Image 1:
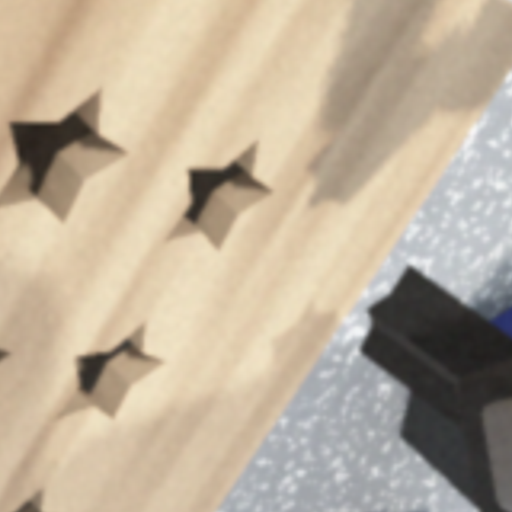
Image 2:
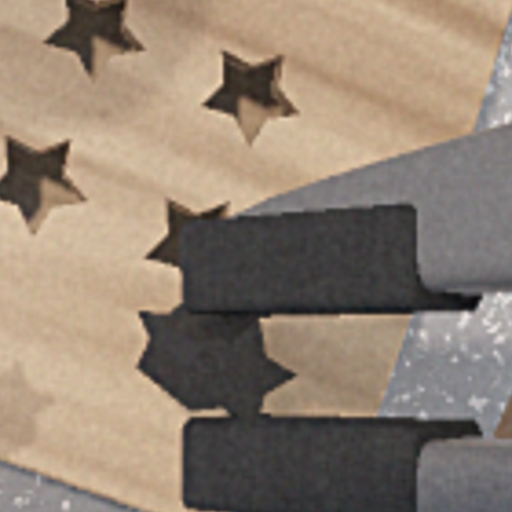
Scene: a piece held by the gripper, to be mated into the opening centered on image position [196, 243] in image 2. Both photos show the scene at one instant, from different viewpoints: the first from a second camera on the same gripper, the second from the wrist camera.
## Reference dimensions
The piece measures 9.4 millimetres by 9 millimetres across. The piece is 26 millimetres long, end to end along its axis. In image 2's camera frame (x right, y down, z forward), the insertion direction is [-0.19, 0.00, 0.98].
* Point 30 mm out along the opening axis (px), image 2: [263, 213]
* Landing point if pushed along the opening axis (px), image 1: [297, 224]
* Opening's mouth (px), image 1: [221, 199]

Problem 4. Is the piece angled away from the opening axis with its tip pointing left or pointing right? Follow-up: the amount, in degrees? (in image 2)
Left, 1.0°
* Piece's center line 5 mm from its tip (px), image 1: [433, 338]
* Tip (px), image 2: [175, 339]
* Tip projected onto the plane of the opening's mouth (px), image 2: [154, 341]

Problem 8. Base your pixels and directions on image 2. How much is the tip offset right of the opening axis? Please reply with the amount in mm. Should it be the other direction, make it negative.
-4.7

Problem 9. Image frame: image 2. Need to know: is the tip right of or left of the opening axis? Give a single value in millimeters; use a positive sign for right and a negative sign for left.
-4.7
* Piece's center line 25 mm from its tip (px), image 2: [236, 373]

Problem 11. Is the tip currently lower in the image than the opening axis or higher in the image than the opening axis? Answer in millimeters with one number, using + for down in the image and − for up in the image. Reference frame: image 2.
10.9

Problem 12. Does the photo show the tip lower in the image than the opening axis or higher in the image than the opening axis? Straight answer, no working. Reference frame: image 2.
Lower

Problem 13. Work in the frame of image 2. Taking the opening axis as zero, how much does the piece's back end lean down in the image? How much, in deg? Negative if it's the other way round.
7.5

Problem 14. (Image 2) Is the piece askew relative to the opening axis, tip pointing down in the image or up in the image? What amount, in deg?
Up, 7.5°

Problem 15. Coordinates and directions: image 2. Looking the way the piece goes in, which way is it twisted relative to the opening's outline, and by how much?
Counterclockwise, 20.4°
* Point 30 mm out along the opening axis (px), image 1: [466, 422]
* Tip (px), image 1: [391, 307]

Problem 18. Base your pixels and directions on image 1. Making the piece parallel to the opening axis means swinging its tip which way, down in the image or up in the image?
Up

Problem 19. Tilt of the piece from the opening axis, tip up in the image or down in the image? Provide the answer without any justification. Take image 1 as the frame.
Down

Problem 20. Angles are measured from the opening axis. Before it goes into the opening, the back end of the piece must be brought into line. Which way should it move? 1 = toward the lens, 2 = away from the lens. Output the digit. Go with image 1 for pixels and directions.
1

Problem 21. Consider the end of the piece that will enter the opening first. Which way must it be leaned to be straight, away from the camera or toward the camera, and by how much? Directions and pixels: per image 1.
Away from the camera, 5.3°
